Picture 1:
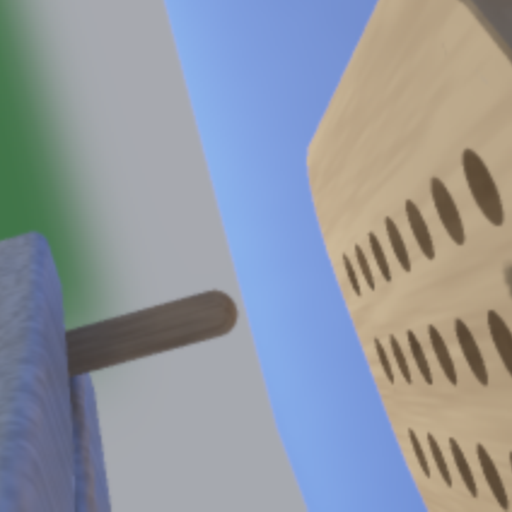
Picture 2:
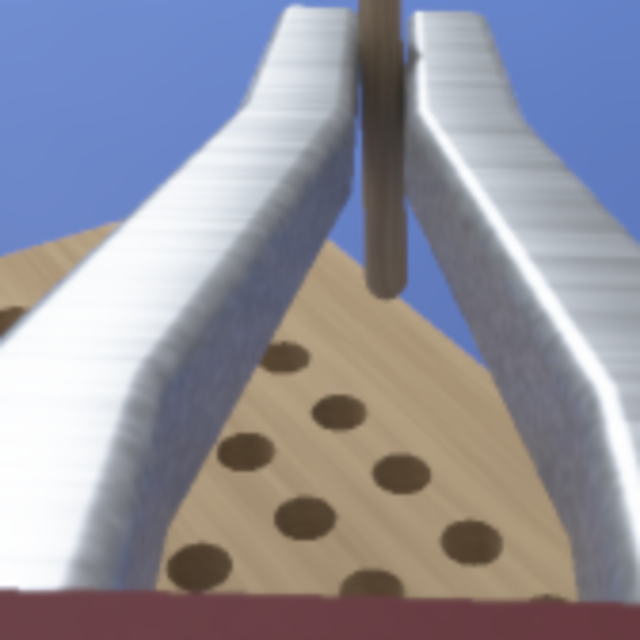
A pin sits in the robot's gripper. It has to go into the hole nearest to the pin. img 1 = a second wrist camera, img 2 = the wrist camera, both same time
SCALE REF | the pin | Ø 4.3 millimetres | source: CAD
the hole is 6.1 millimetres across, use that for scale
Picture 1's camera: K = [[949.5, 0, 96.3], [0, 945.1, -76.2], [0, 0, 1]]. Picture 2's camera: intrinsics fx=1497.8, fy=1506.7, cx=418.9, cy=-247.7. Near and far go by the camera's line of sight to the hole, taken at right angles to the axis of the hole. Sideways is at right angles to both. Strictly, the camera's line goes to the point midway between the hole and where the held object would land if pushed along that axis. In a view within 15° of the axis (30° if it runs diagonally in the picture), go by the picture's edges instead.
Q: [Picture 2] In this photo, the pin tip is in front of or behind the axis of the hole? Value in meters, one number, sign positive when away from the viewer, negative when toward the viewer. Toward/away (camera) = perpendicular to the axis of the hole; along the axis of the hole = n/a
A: -0.0001

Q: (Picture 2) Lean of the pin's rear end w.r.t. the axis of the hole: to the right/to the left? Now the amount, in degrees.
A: 4° left

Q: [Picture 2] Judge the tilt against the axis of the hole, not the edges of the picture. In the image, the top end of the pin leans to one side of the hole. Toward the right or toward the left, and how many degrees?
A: Toward the left, 4°

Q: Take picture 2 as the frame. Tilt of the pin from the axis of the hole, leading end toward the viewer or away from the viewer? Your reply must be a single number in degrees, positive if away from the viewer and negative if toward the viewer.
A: -8

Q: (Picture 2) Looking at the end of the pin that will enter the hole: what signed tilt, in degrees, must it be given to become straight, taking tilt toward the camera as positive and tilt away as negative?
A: -8°

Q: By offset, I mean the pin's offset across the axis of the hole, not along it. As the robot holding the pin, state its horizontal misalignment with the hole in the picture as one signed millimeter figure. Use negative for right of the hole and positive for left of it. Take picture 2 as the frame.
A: +2.2 mm

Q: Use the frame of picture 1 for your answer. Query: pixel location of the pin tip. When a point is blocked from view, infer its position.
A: (236, 307)

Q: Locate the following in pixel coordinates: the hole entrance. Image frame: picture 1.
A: (419, 229)

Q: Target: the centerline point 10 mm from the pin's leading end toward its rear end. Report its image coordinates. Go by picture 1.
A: (139, 334)

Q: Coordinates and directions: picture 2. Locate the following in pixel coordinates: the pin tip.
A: (386, 297)

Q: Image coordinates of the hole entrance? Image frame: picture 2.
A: (401, 473)

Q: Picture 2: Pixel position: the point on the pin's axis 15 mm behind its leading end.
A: (383, 147)

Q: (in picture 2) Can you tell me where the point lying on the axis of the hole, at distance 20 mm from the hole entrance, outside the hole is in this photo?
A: (409, 294)

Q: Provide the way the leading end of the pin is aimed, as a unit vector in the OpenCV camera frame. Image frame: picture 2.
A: [0.02, 1.00, 0.07]

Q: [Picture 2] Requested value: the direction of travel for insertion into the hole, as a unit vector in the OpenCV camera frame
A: [-0.04, 0.98, 0.21]

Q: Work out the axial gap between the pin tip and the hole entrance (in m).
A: 0.0196

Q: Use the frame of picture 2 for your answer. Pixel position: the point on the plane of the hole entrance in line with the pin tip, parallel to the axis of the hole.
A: (379, 473)

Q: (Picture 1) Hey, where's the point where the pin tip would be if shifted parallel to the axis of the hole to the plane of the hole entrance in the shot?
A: (424, 249)

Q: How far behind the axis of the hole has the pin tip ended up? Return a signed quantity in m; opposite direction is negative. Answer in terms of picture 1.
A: 0.0012

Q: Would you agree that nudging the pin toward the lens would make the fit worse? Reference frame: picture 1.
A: No

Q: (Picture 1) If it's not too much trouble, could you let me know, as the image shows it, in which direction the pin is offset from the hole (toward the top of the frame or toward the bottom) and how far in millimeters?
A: Toward the bottom of the frame, 1.9 mm

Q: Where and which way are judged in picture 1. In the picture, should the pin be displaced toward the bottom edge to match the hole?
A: No
